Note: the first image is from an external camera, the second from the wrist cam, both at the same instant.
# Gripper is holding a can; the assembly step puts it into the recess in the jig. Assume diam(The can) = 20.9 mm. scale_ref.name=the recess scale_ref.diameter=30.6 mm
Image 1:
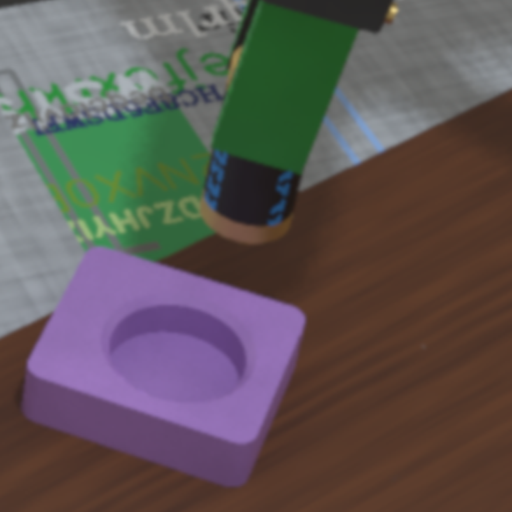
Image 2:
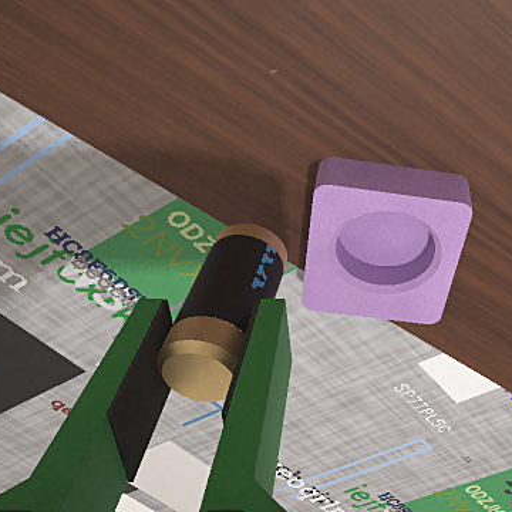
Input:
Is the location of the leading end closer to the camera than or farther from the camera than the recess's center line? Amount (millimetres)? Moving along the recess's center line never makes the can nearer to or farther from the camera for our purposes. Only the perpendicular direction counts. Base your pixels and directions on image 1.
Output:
Farther, 37.6 mm
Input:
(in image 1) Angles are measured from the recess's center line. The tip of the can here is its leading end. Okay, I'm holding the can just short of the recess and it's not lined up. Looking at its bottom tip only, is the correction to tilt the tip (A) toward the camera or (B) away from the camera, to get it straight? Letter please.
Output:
B
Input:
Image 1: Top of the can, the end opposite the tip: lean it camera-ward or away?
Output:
Camera-ward
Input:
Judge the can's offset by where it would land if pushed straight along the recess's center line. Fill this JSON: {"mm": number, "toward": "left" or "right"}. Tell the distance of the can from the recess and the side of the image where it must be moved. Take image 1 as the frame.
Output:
{"mm": 8.9, "toward": "left"}
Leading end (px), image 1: (243, 220)
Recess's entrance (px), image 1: (178, 346)
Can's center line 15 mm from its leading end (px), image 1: (255, 169)
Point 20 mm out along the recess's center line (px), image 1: (190, 281)
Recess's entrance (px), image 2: (385, 254)
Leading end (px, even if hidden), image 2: (253, 248)
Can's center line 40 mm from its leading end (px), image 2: (206, 359)
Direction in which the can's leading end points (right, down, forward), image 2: [0.08, -0.56, 0.83]
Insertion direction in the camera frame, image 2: [0.00, -0.59, 0.81]
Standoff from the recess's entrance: 6.9 mm
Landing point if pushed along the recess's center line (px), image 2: (257, 232)
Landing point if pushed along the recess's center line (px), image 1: (239, 242)
